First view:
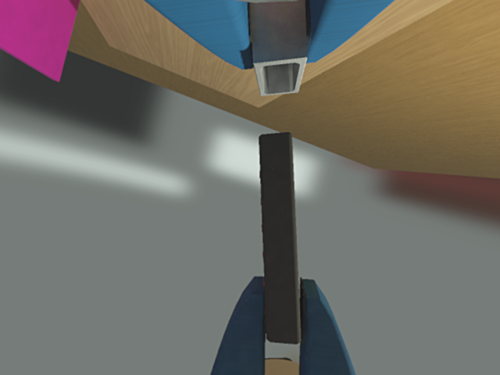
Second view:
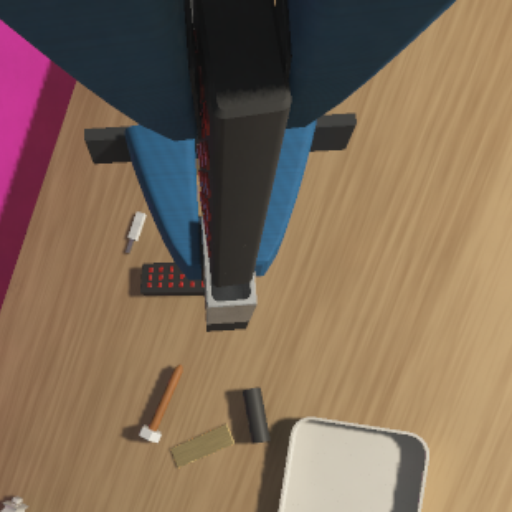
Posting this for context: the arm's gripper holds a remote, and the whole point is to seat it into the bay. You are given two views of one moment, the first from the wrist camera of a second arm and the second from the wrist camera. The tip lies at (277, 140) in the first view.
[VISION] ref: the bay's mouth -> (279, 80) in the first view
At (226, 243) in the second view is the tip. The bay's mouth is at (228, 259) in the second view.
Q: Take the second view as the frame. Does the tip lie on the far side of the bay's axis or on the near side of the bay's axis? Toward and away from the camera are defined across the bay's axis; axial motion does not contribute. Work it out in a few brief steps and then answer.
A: The second view: tip at (226, 243), bay at (228, 259)
The first view: tip at (277, 140), bay at (279, 80)
Let g be the gap along the axis, d the offset away from the second view's camera, and s the offset to the right in the second view
s ≈ -1.7 mm
In the second view it looks 5.5 mm out along the axis: 0.31 g + 0.95 d + 0.01 s = 5.5
In the first view it looks 26.5 mm out along the axis: 0.94 g - 0.34 d + 0.08 s = 26.5
Solving: g = 27.2 mm, d = -3.1 mm
Final answer: Near side

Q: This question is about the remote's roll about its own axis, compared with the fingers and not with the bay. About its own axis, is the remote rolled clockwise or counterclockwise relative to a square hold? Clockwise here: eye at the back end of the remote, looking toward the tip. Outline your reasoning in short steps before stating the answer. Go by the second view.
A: Across its tip, its midline runs from (209, 246) to (243, 241)
Square in the fingers, that would run from (209, 244) to (243, 242)
So it's rolled about 4° counterclockwise
Final answer: Counterclockwise

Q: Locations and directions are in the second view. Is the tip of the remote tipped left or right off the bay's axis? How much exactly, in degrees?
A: Right, 1°

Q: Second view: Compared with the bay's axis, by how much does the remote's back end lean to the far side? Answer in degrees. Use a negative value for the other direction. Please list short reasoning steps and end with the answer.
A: If it were straight, the remote would be seen about 20° from end-on
It's seen about 25° from end-on
Its back end leans 25 - 20 = 5° to the far side, so its tip points to the near side
Final answer: 5
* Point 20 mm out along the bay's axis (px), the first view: (281, 124)
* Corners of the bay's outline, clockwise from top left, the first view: (259, 66), (300, 61), (294, 91), (264, 94)
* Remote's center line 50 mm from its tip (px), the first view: (281, 243)
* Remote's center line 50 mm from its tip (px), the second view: (232, 158)
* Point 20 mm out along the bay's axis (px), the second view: (231, 242)
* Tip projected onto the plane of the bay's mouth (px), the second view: (223, 266)
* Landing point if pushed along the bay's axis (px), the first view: (274, 83)

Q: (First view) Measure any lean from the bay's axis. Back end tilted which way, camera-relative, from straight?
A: Toward the camera.

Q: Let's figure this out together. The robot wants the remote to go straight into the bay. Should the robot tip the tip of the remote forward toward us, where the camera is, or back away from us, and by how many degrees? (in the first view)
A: Forward toward us, 5 degrees.

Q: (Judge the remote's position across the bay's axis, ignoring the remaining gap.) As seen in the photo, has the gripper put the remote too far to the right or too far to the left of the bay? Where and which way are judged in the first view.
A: It has put it too far to the left.

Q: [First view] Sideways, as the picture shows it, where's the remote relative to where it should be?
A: Too far left
